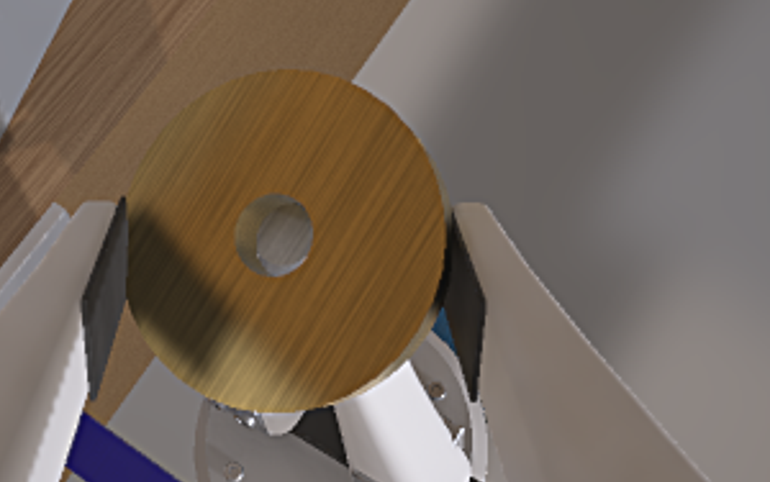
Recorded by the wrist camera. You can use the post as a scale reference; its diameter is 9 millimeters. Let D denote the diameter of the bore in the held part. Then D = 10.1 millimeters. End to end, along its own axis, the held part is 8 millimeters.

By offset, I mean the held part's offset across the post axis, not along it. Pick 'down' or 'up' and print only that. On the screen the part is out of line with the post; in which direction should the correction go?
up

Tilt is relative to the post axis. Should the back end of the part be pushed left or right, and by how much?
Right, 19°

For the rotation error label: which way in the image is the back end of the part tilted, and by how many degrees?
Left, 19°

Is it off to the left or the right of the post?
right

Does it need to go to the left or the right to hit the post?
left
